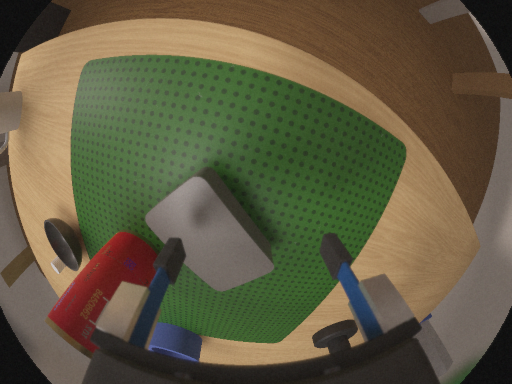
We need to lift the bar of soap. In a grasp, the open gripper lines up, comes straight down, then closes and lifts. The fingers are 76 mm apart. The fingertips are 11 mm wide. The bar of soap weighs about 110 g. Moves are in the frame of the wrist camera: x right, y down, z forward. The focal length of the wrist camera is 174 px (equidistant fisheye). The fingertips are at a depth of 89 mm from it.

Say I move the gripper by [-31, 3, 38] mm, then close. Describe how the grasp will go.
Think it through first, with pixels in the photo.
Open fingertips: [167, 233] and [262, 234]
Their height above the table: 12 mm
Way in: clear.
The fingers overlap it by 15 mm from their tips.
Width at the pads: 70 mm
Once gripped, the pads press on it about 25° from head-on.
Weight: about 110 g
Center of mass: [212, 236], 1 mm horizontally from the middle of where it's gripped
The pads can hold that.
Answer: It's held firmly, and lifts cleanly.

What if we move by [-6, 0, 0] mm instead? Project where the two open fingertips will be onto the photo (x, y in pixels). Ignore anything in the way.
[174, 246] and [309, 244]

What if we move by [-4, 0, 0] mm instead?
[177, 246] and [313, 243]

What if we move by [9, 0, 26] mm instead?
[211, 236] and [319, 232]

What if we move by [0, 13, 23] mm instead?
[198, 255] and [307, 251]

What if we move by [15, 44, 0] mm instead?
[215, 312] and [334, 303]

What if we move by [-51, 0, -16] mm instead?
[102, 243] and [222, 255]

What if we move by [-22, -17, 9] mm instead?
[158, 213] and [281, 211]
